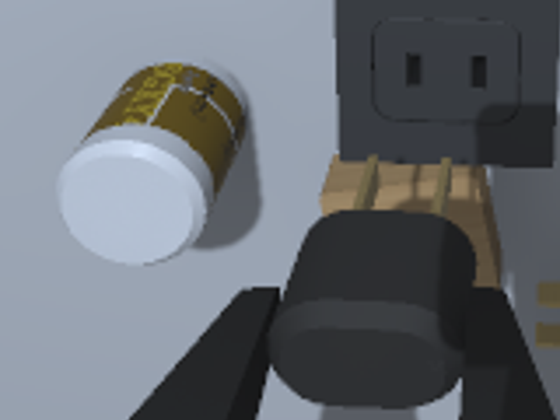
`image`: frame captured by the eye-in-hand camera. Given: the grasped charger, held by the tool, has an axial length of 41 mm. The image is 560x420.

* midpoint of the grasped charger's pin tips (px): [410, 170]
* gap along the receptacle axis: 25 mm
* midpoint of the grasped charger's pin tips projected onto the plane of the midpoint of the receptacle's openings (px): [425, 90]
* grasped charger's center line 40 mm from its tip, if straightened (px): [375, 363]
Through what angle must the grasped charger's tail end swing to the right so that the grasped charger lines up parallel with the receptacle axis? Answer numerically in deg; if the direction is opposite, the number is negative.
+2
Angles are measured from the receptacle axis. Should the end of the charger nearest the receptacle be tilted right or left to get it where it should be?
left
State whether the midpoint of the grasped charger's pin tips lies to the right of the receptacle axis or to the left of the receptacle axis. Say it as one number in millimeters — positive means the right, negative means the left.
-3
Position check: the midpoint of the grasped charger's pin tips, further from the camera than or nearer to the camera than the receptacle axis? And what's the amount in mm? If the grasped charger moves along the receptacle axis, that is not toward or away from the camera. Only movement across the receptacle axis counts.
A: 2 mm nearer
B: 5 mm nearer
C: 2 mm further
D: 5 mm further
D
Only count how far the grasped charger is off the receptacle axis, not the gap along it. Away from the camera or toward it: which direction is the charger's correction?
Toward the camera.
